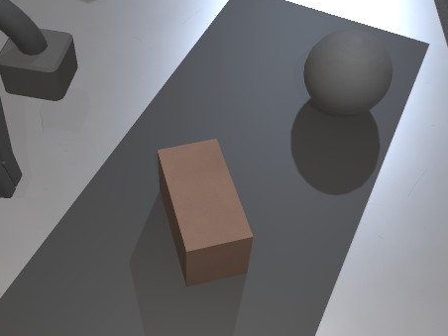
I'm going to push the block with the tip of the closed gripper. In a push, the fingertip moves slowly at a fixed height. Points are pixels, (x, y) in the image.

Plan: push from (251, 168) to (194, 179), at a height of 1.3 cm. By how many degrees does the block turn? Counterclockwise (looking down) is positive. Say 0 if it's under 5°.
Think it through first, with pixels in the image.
In the image, it goes mostly left.
The center of mass is at (201, 211). Projected to the push's height, it's at (201, 219).
The push's line passes above the center of mass.
Pushing left, above the center of mass, turns it counterclockwise.
Answer: 35
